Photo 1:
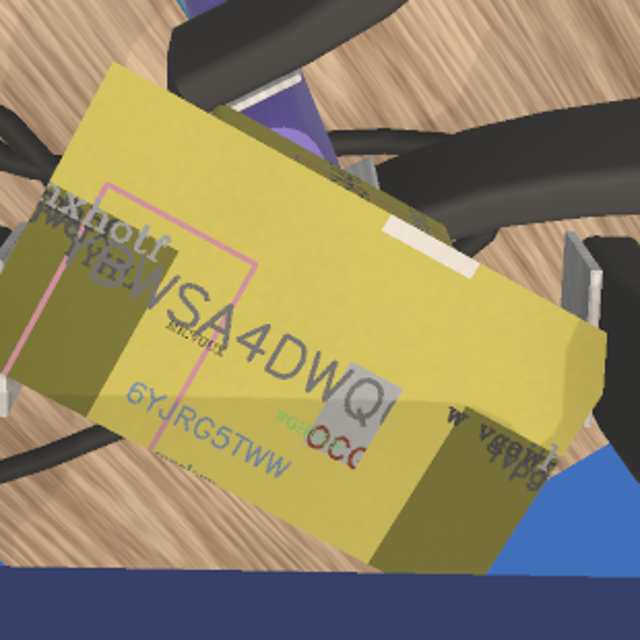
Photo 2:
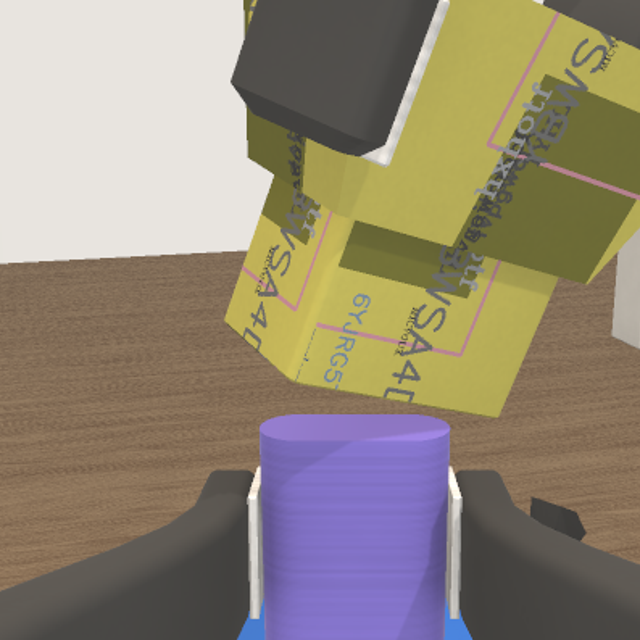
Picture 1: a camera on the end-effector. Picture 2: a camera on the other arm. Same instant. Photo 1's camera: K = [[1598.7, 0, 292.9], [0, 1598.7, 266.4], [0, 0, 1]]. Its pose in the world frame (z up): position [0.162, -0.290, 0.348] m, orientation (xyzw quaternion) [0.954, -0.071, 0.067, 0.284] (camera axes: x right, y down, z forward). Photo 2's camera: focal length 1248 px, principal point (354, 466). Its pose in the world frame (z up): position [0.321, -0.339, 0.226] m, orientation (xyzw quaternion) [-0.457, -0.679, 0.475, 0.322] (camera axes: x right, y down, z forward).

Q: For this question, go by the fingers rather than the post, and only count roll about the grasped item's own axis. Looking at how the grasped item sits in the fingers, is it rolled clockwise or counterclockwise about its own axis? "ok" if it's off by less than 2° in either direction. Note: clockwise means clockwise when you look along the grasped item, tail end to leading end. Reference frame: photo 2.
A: clockwise

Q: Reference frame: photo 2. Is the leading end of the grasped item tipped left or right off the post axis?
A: left

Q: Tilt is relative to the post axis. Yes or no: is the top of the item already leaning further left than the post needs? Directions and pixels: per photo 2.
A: no

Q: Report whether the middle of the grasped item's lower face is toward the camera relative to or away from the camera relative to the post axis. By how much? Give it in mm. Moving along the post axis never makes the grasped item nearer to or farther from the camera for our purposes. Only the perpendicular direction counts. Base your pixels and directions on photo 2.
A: away, 1.5 mm

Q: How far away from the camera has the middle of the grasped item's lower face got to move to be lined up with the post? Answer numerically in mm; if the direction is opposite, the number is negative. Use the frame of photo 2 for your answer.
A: -1.5

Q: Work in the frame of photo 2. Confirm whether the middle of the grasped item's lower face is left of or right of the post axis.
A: right

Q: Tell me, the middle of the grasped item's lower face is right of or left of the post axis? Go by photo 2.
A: right

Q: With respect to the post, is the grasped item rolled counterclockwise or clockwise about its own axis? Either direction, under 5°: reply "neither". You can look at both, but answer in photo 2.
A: counterclockwise

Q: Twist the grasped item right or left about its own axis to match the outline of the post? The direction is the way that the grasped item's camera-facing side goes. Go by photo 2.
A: left

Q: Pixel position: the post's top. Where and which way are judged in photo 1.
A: (302, 205)

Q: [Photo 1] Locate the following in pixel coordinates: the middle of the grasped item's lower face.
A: (297, 233)

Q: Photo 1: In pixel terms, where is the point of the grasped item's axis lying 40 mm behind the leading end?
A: (295, 330)

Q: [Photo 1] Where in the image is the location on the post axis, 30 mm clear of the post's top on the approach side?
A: (349, 341)

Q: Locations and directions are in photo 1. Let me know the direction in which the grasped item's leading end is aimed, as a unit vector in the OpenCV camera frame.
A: [0.01, -0.26, 0.97]

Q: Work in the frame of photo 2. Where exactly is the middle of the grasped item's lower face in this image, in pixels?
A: (363, 370)

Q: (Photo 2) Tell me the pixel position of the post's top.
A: (354, 427)

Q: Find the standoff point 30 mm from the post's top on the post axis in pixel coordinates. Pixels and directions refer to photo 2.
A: (354, 184)

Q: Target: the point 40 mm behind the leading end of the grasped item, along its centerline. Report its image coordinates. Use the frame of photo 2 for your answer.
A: (486, 54)

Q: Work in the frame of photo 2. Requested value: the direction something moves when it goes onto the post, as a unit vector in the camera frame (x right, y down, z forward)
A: [0.00, 0.94, 0.34]

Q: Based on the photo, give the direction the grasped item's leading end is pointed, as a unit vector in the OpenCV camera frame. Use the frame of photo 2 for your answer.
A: [-0.35, 0.88, 0.31]

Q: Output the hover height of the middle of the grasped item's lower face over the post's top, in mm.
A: 6.9 mm

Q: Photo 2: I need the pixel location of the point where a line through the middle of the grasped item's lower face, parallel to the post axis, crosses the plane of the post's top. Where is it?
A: (363, 423)

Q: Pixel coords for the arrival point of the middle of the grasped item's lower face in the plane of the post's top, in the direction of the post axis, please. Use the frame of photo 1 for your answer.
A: (287, 204)

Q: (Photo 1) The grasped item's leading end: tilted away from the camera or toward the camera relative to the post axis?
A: away

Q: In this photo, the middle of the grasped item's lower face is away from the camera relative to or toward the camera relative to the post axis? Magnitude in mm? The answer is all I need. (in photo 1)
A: toward, 0.7 mm

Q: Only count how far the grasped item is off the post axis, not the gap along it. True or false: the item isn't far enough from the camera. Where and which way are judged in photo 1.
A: True

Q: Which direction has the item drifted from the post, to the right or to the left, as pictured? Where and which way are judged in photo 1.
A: It has drifted to the left.

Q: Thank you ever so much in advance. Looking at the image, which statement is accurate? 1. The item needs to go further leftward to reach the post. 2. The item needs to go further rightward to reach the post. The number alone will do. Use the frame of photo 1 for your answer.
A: 2
